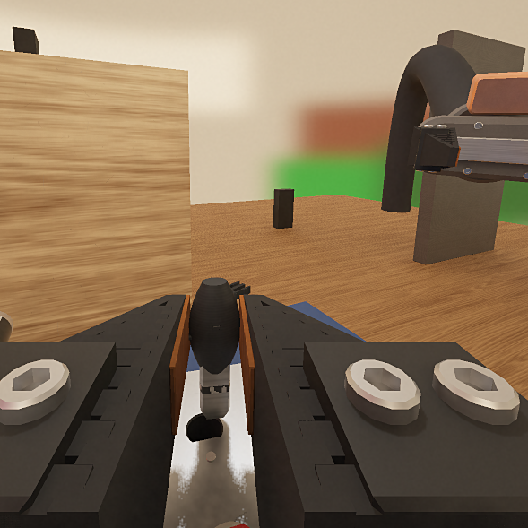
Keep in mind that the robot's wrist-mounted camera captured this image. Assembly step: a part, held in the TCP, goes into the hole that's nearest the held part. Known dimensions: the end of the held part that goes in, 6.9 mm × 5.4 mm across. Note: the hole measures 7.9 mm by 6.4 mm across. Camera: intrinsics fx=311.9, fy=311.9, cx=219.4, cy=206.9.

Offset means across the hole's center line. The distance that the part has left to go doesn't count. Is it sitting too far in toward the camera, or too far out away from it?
Too far out away from it
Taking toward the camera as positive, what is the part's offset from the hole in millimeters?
-2.1 mm
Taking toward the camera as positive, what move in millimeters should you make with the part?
2.1 mm
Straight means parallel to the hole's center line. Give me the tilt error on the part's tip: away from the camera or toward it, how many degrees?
Away from the camera, 5.2°
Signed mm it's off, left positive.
-2.4 mm
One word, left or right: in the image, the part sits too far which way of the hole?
right
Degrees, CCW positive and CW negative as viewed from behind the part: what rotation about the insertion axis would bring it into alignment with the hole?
6.7°
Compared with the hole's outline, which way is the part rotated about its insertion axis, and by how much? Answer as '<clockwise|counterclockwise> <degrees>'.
clockwise 6.7
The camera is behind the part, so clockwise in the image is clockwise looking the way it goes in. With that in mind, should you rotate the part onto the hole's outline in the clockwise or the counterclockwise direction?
Rotate it in the counterclockwise direction.
